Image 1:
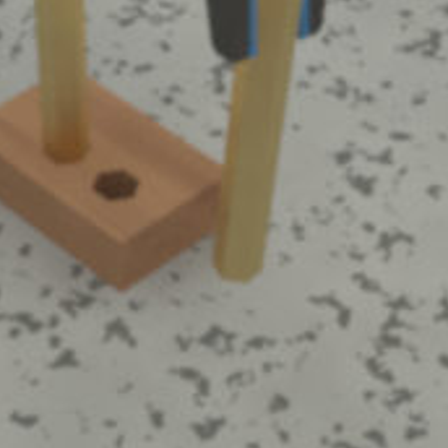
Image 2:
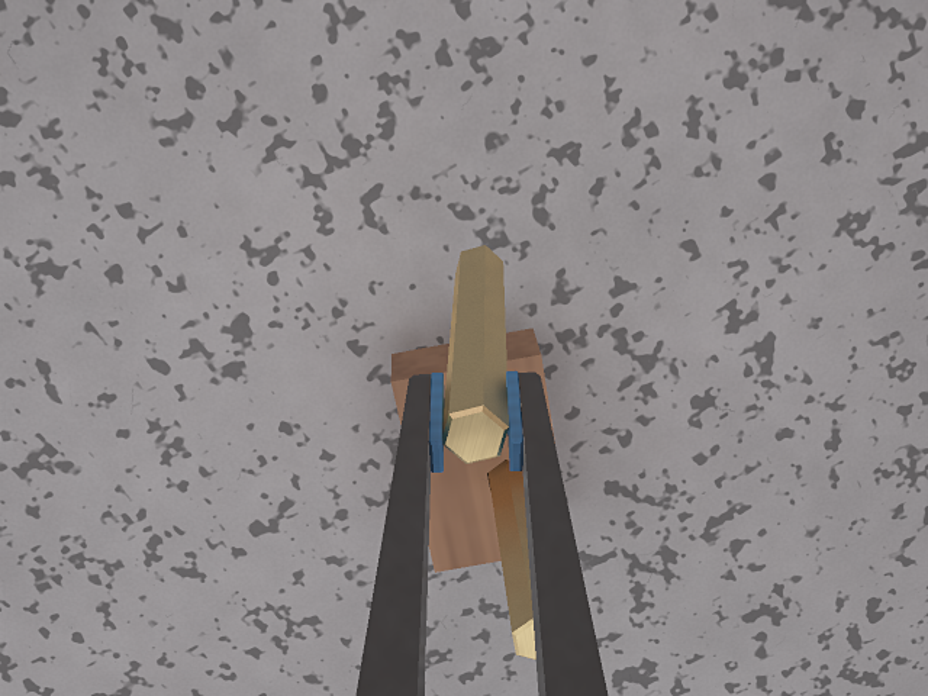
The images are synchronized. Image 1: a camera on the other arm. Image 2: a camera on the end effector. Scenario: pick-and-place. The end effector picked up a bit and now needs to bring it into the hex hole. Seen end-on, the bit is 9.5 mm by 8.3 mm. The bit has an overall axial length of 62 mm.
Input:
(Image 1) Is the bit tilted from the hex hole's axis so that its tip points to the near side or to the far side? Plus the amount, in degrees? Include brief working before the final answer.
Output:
Tip at (236, 269)
50 mm back along its center line: (267, 34)
If it were straight, that would be at (254, 46)
The difference has a component of 14.0 px to the far side
At about 3.69 px/mm, that's 14.0 / 3.69 = 3.8 mm
Its tail end leans asin(3.8 / 50) = 4° that way, so its tip points to the near side
So: near side, 4 degrees
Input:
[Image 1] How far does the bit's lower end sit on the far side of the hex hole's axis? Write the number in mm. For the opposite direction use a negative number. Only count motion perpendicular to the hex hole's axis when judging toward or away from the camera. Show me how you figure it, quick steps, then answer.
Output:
Image 1: tip at (236, 269), hex hole at (116, 185)
Image 2: tip at (479, 266), hex hole at (498, 419)
Let g be the gap along the axis, d the offset away from image 1's camera, and s the offset to the right in image 1
s ≈ 23.8 mm
In image 1 it looks -15.7 mm out along the axis: 0.75 g + 0.66 d - 0.04 s = -15.7
In image 2 it looks 1.7 mm across the axis (right is positive): -0.72 d - 0.69 s = 1.7
Solving: g = 2.5 mm, d = -25.2 mm
So: -25.2
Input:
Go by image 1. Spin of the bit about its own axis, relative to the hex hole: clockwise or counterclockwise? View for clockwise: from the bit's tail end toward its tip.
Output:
clockwise
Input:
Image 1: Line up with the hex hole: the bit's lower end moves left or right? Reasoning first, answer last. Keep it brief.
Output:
Tip at (236, 269), hex hole at (116, 185)
Gap along the axis ≈ 2.3 mm
Pushed straight in, it lands at (235, 278)
Its miss has a component of 122.7 px right
Scale that way ≈ 5.15 px/mm
Offset = 122.7 / 5.15 = 23.8 mm
So: left
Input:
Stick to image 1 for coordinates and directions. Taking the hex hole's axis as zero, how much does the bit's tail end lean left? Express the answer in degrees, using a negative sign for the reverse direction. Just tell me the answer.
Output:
-2
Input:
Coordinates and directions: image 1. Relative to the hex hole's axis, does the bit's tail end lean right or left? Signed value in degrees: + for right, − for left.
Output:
2
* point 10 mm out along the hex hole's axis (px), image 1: (115, 146)
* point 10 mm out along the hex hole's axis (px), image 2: (502, 443)
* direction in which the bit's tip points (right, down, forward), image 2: [0.03, -0.44, 0.90]
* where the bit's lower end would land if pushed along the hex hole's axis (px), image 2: (478, 262)
